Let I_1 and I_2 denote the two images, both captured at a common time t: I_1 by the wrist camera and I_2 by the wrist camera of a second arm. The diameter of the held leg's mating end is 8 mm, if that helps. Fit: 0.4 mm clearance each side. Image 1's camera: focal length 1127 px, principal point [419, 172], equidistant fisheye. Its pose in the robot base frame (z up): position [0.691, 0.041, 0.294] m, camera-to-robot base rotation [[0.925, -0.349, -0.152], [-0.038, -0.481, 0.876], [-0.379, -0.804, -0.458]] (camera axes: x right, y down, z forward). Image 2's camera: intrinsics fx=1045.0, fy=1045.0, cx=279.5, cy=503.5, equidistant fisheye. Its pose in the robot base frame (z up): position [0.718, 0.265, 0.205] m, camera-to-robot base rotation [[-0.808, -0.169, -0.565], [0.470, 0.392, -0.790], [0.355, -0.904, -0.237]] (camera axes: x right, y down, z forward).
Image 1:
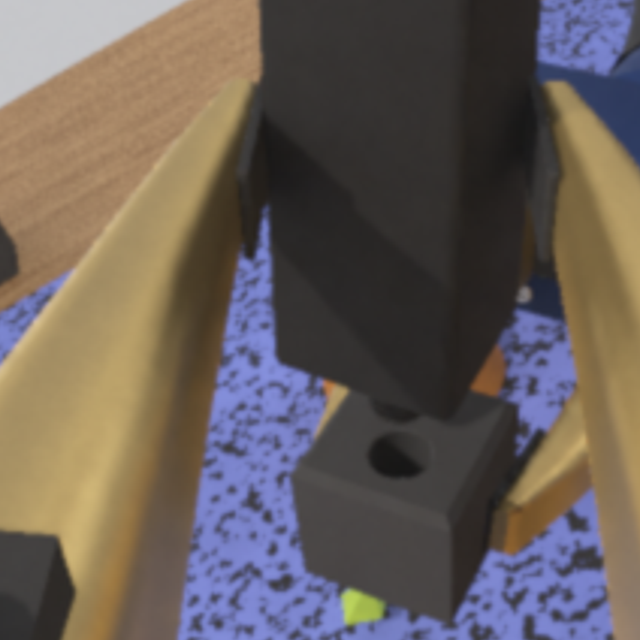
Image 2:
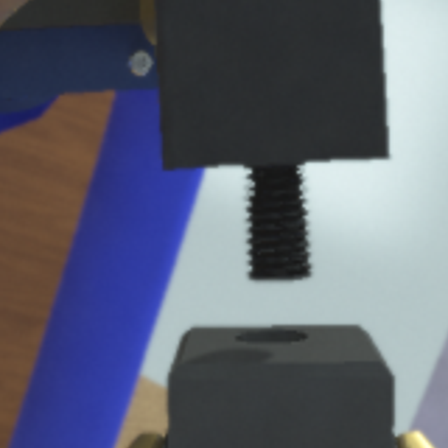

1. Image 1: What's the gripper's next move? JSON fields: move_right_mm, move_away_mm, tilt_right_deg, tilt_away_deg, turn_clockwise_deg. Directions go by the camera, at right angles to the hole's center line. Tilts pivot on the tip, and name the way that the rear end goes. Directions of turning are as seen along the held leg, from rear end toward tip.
{"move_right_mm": 0.0, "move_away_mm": -2.5, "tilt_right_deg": -3, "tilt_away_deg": 0, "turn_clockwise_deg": 0}
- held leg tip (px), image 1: [398, 404]
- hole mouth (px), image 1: [400, 453]
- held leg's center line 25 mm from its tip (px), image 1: [400, 264]
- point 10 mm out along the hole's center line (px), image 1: [398, 405]
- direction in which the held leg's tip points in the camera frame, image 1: [-0.02, 0.82, 0.58]
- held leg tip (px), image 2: [280, 277]
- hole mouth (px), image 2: [270, 336]
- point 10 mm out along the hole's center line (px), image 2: [270, 255]
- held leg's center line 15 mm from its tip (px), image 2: [273, 151]
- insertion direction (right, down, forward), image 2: [0.01, 0.94, 0.34]
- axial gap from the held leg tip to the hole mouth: 7.6 mm
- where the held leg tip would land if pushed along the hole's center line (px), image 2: [280, 339]
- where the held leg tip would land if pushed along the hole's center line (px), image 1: [400, 440]
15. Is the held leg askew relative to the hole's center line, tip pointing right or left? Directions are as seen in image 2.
right
